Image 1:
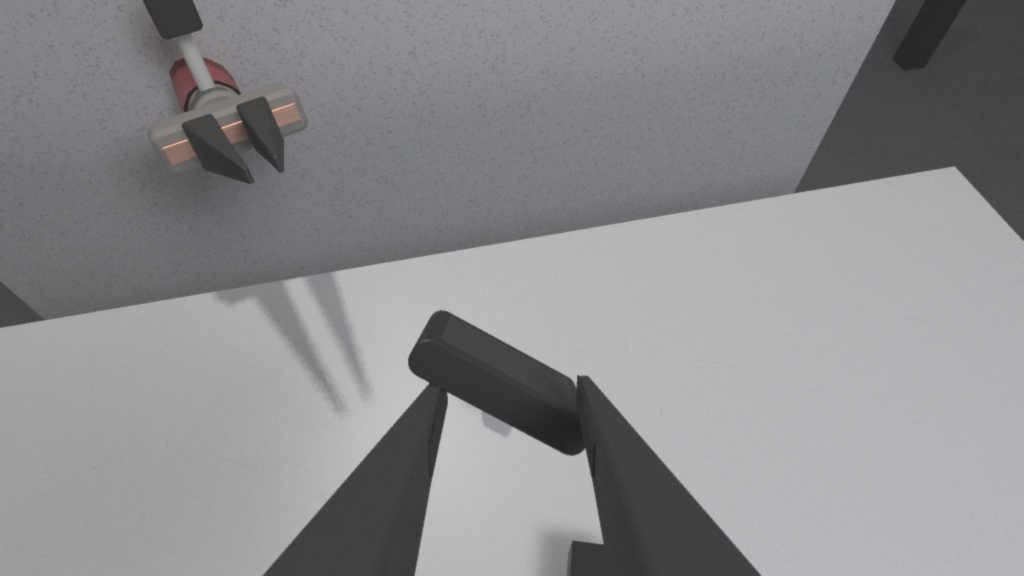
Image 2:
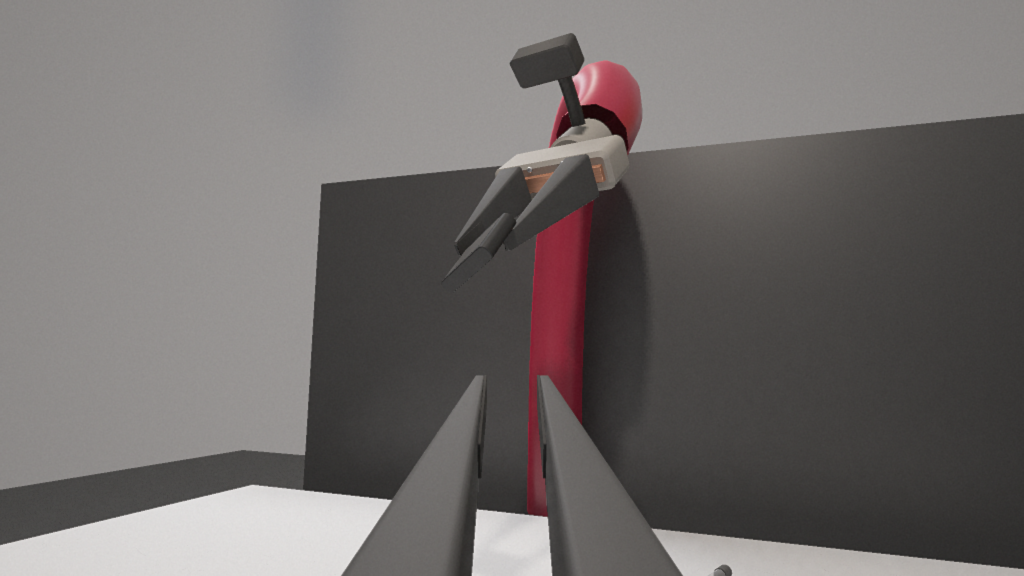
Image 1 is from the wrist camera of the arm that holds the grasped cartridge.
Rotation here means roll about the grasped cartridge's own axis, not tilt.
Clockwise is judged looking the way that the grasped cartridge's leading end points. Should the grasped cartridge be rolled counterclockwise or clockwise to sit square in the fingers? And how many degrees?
counterclockwise, 29°
